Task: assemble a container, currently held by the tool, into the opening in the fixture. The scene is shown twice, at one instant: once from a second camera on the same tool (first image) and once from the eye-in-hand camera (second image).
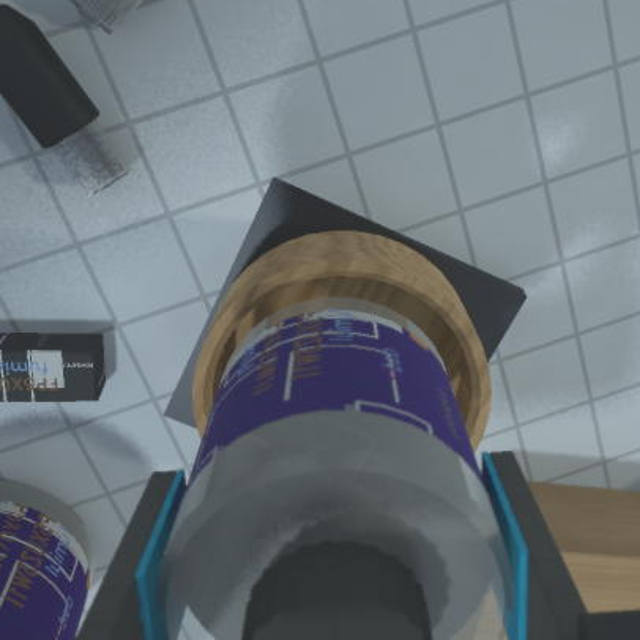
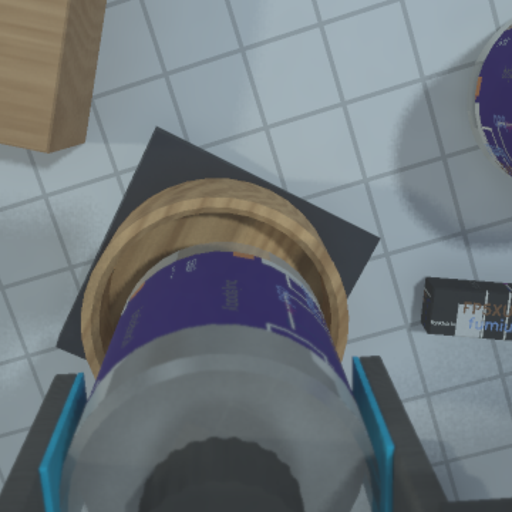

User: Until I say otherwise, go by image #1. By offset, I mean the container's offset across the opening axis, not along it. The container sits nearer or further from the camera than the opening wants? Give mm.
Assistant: Nearer, 1.8 mm.

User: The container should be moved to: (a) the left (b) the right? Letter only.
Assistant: b

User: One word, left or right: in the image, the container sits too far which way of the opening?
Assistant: left

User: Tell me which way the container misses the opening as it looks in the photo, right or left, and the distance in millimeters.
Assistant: Left, 1.9 millimeters
